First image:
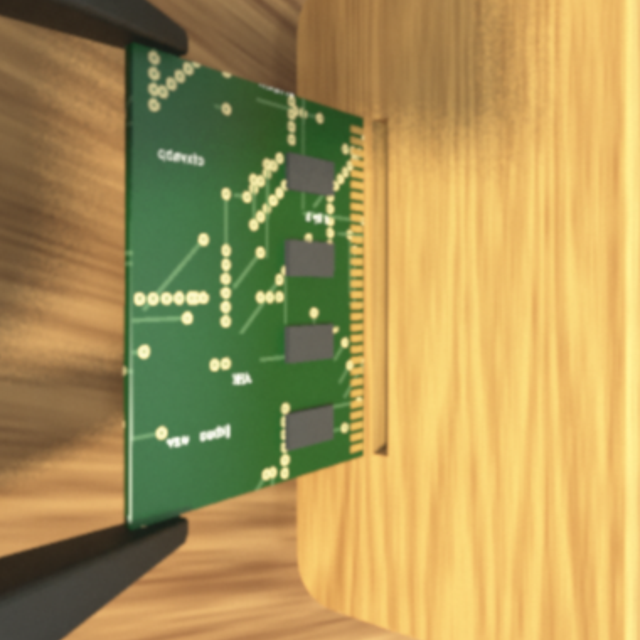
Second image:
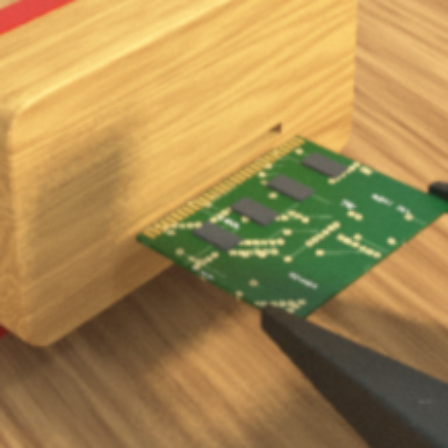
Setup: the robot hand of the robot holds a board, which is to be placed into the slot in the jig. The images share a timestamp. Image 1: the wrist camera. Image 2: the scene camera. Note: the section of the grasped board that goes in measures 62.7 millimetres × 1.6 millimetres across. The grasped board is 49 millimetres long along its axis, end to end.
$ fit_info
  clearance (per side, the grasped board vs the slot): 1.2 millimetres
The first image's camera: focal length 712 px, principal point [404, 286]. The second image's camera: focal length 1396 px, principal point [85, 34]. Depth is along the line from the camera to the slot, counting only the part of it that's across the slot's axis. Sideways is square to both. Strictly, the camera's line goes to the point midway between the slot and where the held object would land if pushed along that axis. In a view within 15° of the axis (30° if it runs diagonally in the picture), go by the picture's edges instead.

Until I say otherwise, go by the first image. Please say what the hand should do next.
It's lined up and straight, so push it straight in.
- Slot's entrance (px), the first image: [380, 287]
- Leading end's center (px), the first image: [361, 287]
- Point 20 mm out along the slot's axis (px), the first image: [310, 287]
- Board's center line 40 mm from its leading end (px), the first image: [185, 286]
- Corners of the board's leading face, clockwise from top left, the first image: [357, 125], [364, 123], [364, 450], [357, 449]
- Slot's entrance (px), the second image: [202, 176]
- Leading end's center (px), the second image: [220, 185]
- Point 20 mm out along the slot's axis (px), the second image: [261, 205]
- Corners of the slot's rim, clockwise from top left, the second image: [114, 224], [281, 121], [281, 133], [114, 237]
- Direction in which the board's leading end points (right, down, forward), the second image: [-0.69, -0.30, 0.66]
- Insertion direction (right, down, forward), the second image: [-0.69, -0.30, 0.66]
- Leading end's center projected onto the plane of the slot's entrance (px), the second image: [202, 176]
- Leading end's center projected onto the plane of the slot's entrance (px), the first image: [380, 287]
